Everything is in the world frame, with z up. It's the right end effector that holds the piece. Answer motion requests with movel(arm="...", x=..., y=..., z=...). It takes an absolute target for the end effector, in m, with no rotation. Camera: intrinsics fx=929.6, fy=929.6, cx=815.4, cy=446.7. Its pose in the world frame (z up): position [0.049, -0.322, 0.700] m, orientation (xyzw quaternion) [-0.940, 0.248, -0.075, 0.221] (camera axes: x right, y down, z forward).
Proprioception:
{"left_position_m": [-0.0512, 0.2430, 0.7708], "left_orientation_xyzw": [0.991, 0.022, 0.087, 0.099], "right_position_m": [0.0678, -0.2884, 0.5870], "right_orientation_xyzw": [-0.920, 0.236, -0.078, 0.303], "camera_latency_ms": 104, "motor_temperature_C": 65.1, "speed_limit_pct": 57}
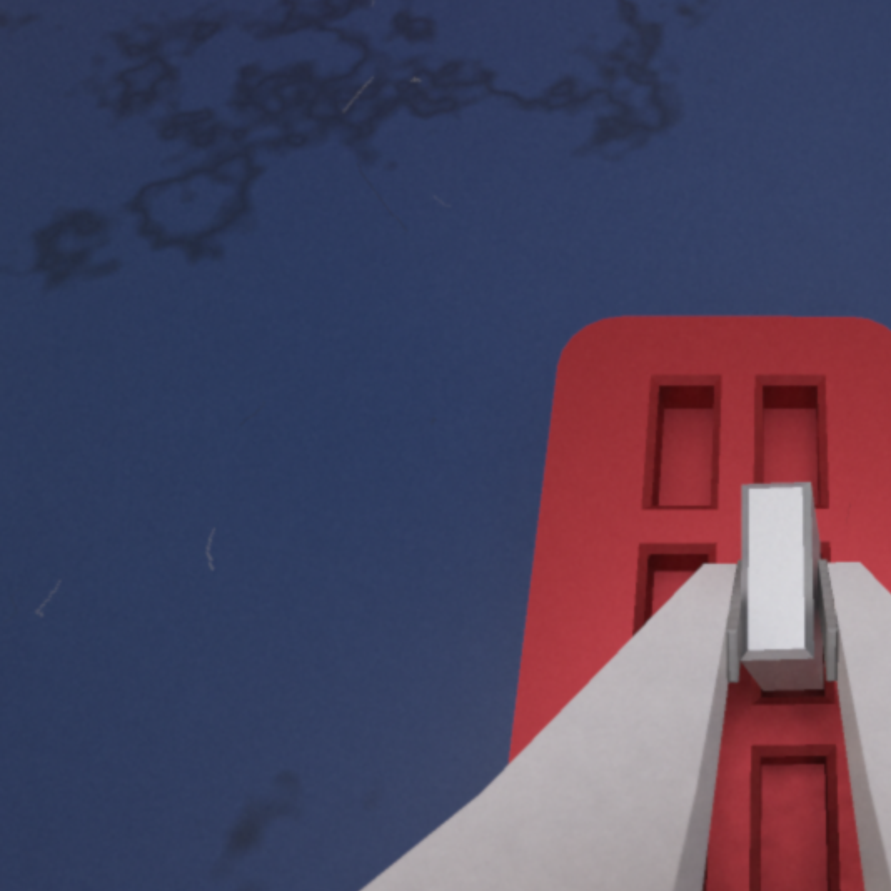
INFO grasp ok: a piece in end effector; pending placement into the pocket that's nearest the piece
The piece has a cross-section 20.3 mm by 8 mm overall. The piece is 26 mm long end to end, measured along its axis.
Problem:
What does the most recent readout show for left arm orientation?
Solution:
[0.991, 0.022, 0.087, 0.099]

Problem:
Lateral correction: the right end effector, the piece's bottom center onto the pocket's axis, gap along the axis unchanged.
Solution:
movel(arm="right", x=0.0682, y=-0.2876, z=0.5870)

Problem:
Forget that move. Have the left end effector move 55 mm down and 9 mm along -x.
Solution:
movel(arm="left", x=-0.0602, y=0.2430, z=0.7158)
